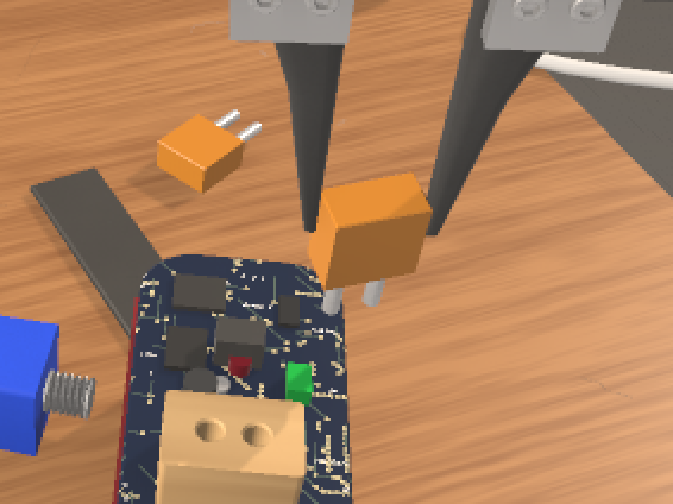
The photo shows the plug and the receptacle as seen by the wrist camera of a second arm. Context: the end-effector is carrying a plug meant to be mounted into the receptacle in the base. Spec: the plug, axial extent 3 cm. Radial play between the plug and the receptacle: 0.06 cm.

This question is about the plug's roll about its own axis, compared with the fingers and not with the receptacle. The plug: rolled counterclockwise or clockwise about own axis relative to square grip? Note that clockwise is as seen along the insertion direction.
counterclockwise
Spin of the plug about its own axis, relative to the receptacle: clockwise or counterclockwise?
counterclockwise
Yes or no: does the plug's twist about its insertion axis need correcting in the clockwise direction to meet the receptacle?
Yes
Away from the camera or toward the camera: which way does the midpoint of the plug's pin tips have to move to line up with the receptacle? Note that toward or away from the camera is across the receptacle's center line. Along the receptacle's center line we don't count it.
toward
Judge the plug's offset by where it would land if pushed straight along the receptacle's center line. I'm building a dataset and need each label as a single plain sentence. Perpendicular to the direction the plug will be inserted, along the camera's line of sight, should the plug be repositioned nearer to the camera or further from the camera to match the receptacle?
It should be repositioned nearer to the camera.
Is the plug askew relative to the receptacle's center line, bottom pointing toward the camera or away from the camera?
away
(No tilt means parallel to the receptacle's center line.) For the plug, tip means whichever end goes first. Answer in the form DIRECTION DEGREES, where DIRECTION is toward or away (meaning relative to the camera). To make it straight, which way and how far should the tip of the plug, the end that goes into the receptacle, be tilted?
toward 8
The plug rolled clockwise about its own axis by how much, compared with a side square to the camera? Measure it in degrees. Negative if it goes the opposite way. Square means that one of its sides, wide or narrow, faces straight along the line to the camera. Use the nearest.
-30
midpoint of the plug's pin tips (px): (350, 304)
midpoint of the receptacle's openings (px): (233, 432)
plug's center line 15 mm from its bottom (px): (362, 253)
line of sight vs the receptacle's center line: 39°
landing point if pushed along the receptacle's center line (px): (350, 306)
